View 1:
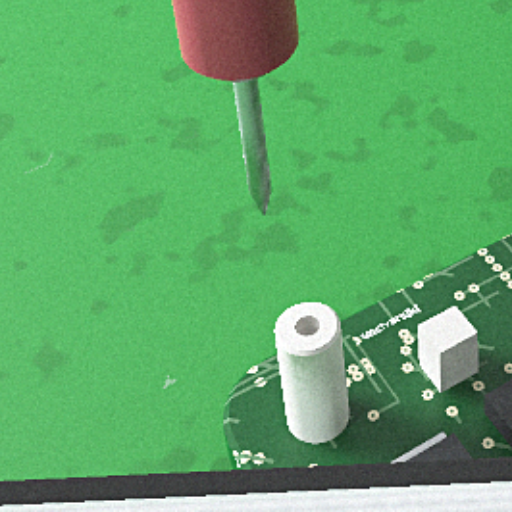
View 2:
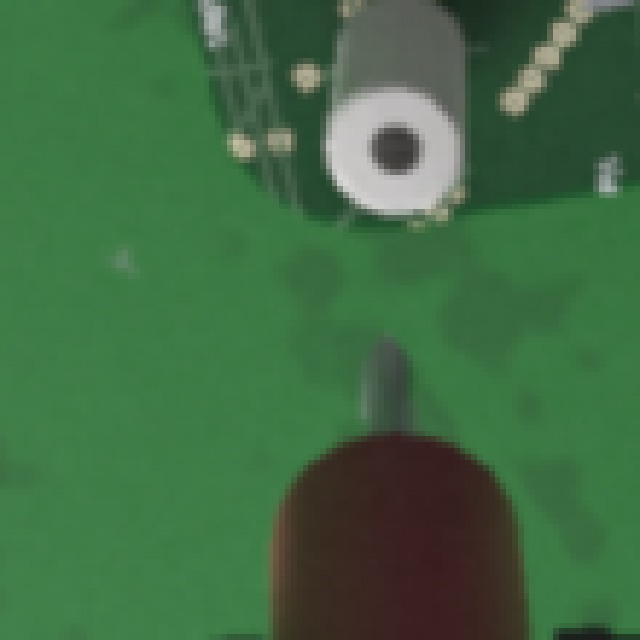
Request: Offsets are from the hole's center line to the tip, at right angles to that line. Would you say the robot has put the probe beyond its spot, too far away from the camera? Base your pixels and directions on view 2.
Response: Yes
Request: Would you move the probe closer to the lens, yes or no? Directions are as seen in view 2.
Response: Yes
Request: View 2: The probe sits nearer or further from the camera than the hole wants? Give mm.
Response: Further, 3 mm.
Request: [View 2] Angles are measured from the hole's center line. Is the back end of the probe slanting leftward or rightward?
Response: It slants rightward.
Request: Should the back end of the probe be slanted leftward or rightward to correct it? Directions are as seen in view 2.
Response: It should be slanted leftward.
